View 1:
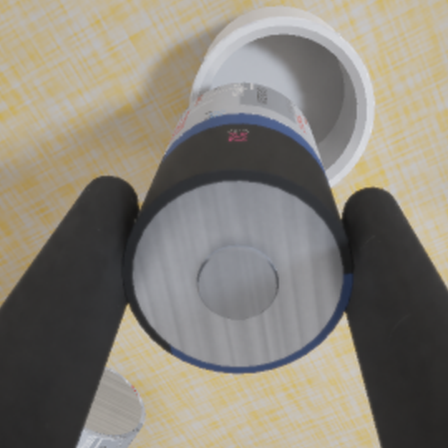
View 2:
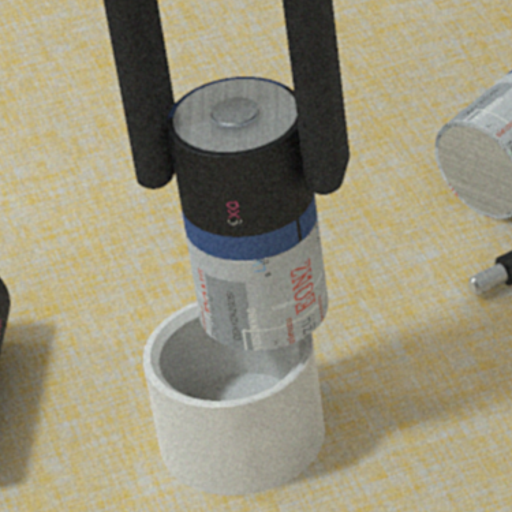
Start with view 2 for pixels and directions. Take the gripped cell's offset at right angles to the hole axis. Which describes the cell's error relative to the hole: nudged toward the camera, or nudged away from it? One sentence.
It's nudged away from the camera.

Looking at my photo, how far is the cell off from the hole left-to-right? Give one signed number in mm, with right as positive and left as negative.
+11 mm

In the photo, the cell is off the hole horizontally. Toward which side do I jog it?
The left side

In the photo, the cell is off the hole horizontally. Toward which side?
The right side
